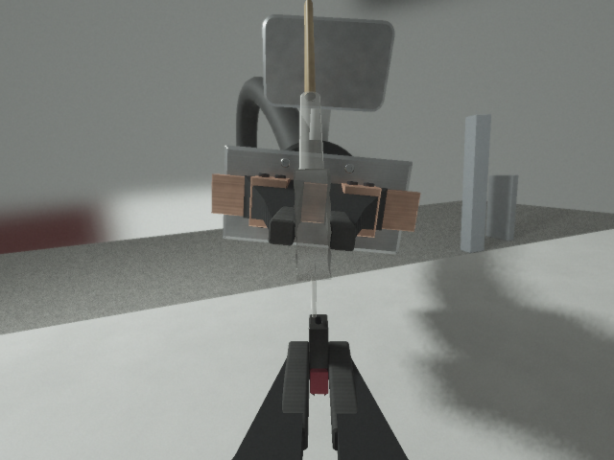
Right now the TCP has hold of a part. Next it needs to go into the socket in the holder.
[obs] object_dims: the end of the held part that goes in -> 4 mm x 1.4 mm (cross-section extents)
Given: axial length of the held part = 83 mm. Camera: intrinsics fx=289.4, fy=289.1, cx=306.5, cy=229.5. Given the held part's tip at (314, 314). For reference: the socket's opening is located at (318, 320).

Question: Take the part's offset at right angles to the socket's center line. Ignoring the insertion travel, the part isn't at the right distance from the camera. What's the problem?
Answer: It's too close to the camera.

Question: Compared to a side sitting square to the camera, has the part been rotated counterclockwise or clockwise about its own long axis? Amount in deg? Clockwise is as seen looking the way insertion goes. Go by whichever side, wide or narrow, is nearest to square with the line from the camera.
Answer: Hard to tell from this view: somewhere between 13.0 deg clockwise and 22.0 deg counterclockwise. A closer look or another angle would help.

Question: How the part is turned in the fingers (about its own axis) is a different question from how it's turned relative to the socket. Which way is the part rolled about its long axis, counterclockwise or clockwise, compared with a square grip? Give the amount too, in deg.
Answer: Unclear from this view: somewhere between 3.0 deg clockwise and 32.0 deg counterclockwise. A closer look or another angle would help.

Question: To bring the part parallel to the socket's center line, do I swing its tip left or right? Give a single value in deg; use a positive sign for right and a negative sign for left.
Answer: -0.1

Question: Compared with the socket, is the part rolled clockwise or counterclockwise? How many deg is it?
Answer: Unclear from this view: somewhere between 8.0 deg clockwise and 27.0 deg counterclockwise. A closer look or another angle would help.

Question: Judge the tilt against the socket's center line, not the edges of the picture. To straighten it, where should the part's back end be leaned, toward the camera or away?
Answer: It should be leaned toward the camera.

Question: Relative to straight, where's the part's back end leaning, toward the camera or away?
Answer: It's leaning away from the camera.

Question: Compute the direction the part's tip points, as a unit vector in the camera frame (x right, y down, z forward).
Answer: [0.02, 0.99, 0.17]

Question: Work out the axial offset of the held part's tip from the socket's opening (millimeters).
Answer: 2.7

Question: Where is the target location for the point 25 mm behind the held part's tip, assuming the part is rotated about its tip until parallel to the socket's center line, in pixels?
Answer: (312, 233)

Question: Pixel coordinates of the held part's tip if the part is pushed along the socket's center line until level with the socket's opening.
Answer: (314, 322)
